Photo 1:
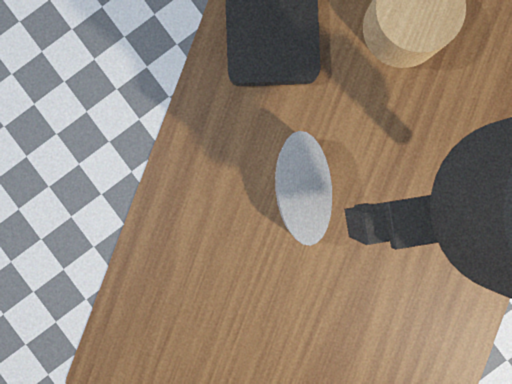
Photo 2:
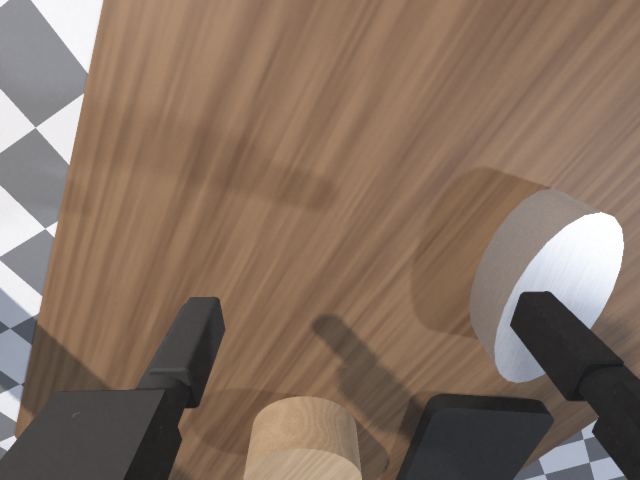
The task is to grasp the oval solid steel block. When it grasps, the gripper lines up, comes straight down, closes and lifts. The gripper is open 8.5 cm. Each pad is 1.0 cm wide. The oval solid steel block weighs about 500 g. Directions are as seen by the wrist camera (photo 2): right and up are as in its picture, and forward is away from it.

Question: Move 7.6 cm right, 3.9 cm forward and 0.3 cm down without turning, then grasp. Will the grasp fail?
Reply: No.

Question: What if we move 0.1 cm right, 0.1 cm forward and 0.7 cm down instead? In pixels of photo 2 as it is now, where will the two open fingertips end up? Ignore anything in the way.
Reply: (226, 335) and (515, 330)

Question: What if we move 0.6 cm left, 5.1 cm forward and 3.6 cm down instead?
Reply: (243, 368) and (432, 365)

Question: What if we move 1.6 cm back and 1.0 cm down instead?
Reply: (204, 367) and (551, 361)

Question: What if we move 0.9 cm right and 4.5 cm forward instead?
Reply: (276, 290) and (473, 286)

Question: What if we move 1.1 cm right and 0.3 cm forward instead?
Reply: (263, 311) and (545, 307)

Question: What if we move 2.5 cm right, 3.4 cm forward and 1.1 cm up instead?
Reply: (312, 267) and (525, 263)

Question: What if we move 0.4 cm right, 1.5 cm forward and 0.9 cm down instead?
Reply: (247, 331) and (499, 326)
